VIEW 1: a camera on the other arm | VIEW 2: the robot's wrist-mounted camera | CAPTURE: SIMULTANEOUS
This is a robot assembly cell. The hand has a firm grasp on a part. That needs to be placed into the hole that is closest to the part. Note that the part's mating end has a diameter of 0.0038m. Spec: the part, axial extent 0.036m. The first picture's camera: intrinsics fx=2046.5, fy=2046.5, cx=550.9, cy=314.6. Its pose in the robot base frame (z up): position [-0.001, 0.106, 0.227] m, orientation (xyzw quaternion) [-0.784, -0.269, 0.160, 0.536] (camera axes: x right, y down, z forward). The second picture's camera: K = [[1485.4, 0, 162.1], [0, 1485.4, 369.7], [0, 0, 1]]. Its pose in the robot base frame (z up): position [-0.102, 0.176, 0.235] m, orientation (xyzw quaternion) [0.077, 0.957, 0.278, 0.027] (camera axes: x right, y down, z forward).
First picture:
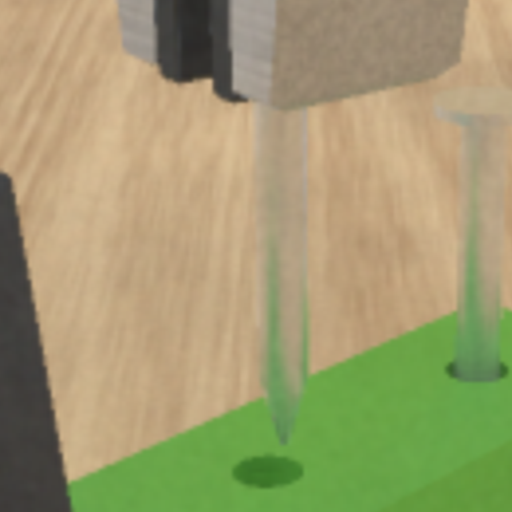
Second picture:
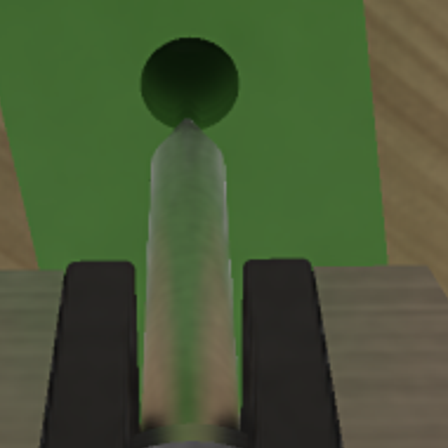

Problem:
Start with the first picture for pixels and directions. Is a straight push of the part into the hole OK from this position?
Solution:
Not yet. Move the part 1 mm to the left and 1 mm nearer to the camera. Then push it straight in.

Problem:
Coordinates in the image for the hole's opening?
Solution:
(268, 471)

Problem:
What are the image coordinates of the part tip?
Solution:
(284, 444)

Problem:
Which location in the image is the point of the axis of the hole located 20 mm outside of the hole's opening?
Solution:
(263, 220)

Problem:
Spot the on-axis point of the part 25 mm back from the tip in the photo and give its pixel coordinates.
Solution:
(280, 124)

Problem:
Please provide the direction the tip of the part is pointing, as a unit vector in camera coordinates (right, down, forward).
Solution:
[-0.04, 0.93, 0.37]

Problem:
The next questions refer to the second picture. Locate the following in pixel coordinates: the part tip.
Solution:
(187, 123)

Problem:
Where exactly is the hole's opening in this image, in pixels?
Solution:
(189, 84)

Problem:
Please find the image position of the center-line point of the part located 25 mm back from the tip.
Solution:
(190, 372)

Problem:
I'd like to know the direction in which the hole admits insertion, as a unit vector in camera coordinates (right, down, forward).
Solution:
[0.01, -0.54, 0.84]

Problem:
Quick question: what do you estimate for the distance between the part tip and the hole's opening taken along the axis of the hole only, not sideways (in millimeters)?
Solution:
2 mm

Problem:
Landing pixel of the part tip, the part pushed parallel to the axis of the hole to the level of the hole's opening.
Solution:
(187, 110)

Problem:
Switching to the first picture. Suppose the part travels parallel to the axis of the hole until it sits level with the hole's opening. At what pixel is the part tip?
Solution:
(284, 466)
